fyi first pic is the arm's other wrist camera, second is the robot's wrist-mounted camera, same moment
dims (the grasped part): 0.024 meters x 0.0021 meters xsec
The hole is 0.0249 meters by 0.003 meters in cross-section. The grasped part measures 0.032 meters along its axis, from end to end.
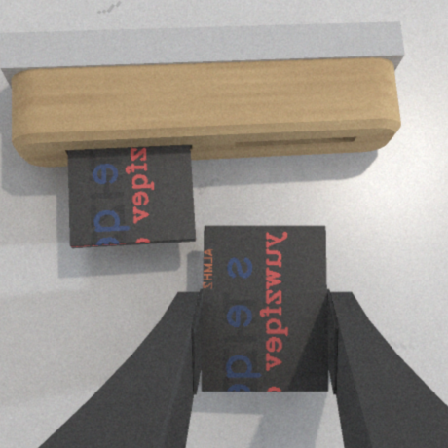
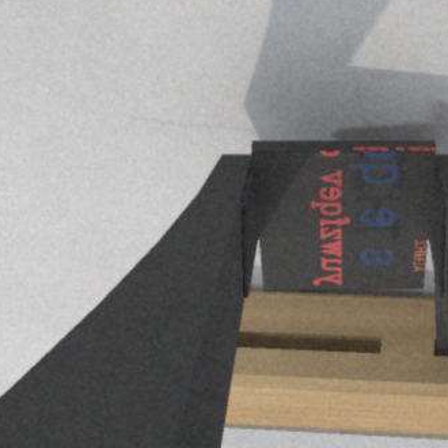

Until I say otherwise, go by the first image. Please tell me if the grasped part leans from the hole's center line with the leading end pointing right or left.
Right

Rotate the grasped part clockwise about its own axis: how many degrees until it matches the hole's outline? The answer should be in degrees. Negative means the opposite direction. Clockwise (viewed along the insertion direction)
5.5

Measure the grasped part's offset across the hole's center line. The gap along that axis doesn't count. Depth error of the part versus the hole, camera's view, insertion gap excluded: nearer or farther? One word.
nearer

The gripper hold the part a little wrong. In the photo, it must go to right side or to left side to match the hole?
Right side

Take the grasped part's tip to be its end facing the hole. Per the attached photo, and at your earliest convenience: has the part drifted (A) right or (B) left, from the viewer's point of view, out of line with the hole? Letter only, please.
B
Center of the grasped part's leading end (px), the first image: [264, 226]
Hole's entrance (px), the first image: [295, 142]
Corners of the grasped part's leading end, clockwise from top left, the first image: [203, 225], [325, 225], [325, 227], [204, 227]
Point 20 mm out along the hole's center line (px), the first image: [304, 237]
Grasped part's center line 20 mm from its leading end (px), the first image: [264, 327]
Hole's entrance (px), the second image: [305, 342]
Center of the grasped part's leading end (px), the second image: [343, 283]
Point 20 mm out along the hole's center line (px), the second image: [290, 272]
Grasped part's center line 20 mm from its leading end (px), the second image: [343, 202]
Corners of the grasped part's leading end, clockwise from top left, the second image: [264, 278], [422, 278], [423, 289], [263, 289]
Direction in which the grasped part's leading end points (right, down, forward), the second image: [0.00, 0.71, 0.70]
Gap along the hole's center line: 17 mm
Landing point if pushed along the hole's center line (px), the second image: [352, 342]
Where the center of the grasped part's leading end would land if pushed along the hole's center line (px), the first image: [258, 144]
